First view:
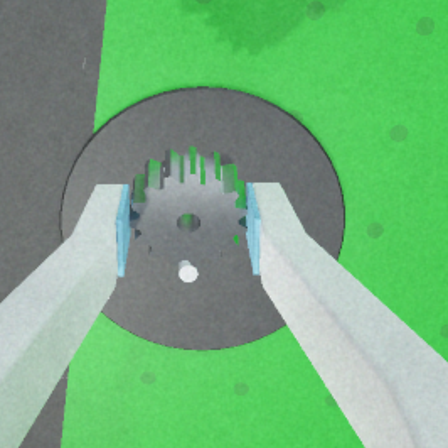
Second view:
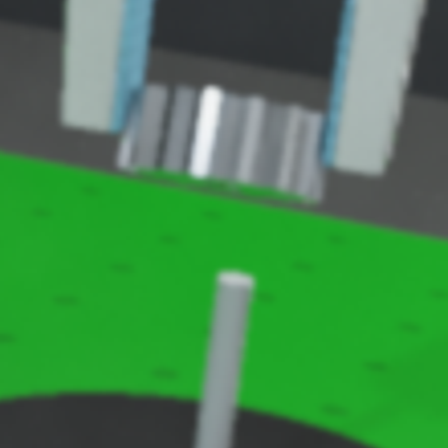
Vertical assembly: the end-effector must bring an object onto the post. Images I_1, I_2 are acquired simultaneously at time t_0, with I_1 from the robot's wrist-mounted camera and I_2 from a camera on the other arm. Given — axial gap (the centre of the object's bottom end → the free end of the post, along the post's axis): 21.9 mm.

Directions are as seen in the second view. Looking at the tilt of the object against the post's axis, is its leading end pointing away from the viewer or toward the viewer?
toward
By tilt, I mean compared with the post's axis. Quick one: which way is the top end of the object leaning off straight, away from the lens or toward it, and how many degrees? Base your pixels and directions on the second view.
Away from the lens, 16°
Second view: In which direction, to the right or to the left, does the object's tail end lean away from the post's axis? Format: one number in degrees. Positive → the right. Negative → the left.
2
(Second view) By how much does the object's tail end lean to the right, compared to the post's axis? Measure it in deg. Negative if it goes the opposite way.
2
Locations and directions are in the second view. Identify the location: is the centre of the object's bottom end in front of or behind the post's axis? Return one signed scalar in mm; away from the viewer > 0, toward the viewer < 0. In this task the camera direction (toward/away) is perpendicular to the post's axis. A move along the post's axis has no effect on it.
-33.0
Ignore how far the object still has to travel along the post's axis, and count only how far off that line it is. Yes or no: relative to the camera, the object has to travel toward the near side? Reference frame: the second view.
No
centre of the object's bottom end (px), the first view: (188, 194)
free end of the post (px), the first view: (188, 274)
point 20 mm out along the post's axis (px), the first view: (188, 308)
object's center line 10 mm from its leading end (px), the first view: (188, 219)
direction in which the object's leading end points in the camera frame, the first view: [0.00, -0.59, 0.80]
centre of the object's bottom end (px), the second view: (219, 185)
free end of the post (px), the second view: (235, 279)
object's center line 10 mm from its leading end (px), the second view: (231, 114)
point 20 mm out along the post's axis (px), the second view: (252, 156)
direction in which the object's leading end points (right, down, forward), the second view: [-0.17, 0.99, -0.05]
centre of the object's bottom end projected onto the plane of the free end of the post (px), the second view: (199, 334)
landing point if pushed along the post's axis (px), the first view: (188, 165)
